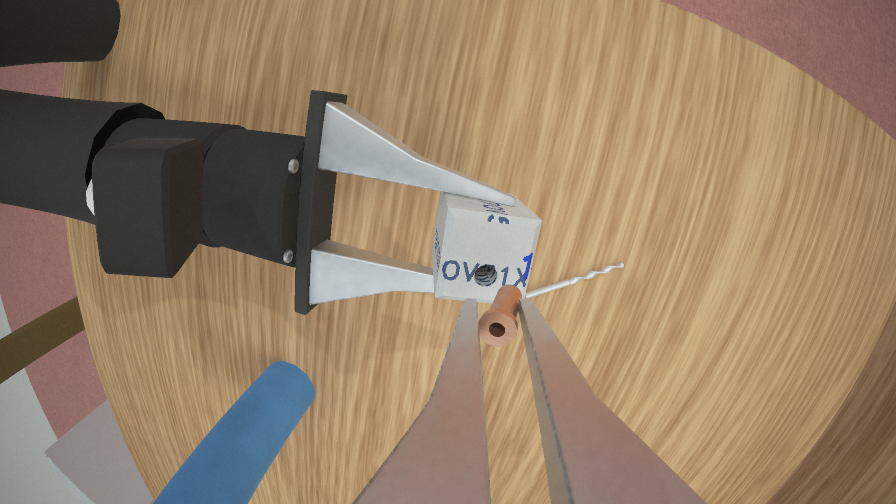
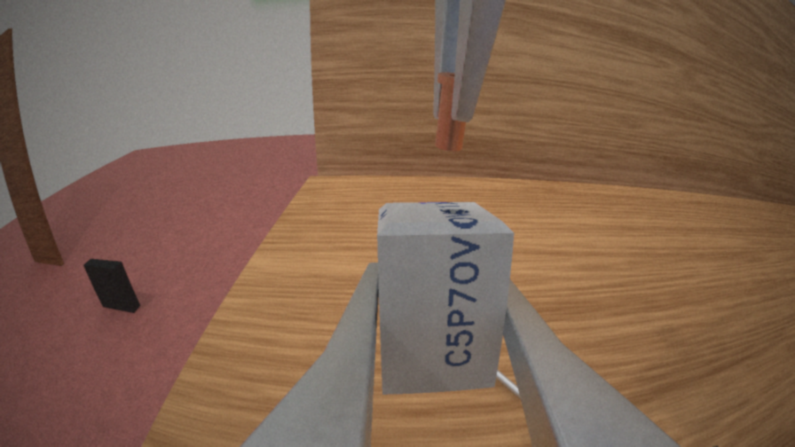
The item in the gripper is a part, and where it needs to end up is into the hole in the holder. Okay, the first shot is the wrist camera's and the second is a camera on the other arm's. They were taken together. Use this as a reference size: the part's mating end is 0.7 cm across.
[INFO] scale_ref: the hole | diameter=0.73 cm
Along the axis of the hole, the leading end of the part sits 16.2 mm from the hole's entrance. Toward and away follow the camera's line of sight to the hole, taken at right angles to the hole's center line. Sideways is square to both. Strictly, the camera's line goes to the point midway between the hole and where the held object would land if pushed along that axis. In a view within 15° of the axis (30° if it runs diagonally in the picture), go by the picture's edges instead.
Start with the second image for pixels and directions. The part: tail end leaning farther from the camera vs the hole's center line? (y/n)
no
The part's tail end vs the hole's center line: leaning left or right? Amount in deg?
7° right
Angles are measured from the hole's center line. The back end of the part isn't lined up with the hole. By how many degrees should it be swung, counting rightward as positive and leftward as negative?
-7°
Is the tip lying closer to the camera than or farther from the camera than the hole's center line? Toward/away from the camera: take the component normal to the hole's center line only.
farther
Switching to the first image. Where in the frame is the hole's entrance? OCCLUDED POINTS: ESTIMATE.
(485, 276)
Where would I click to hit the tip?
(509, 296)
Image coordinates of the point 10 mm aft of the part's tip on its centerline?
(503, 313)
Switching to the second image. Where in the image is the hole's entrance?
(456, 210)
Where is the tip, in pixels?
(448, 146)
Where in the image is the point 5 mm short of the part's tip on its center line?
(451, 127)
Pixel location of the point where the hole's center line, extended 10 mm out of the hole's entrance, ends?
(456, 171)
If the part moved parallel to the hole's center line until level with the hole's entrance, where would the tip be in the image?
(447, 207)
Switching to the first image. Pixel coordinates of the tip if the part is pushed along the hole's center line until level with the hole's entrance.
(498, 273)
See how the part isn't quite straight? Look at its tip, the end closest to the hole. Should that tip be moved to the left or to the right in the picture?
Left
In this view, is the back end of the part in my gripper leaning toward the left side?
Yes
